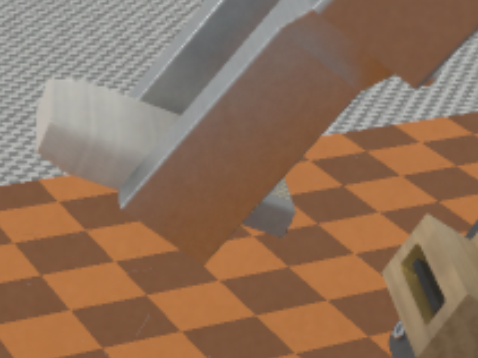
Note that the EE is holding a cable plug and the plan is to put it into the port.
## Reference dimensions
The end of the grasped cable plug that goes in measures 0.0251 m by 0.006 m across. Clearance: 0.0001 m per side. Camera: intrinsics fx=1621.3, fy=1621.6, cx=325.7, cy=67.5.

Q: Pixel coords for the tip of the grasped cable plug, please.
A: (280, 197)
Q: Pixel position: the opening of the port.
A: (421, 282)
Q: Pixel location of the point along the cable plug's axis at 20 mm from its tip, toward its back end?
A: (180, 162)
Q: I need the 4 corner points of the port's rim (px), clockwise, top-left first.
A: (418, 241), (446, 301), (426, 327), (399, 265)
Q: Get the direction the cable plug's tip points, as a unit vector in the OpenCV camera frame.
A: [0.90, 0.34, 0.28]
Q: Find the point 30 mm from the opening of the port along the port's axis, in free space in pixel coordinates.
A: (296, 206)
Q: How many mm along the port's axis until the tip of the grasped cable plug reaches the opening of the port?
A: 33.6 mm
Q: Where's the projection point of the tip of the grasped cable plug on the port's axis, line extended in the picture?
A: (280, 197)
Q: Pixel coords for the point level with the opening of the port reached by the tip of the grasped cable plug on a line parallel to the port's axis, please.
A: (422, 282)
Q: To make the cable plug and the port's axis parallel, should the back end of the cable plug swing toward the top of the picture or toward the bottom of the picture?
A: Up
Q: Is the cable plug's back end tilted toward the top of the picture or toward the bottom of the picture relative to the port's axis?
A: Down
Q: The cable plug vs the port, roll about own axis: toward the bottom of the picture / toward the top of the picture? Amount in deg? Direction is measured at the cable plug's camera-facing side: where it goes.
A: 0°
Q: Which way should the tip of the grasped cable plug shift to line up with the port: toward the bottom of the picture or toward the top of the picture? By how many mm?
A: 0.1 mm down
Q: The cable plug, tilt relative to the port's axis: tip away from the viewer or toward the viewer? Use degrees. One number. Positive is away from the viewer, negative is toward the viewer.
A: -3
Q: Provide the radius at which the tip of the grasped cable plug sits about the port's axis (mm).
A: 0.1
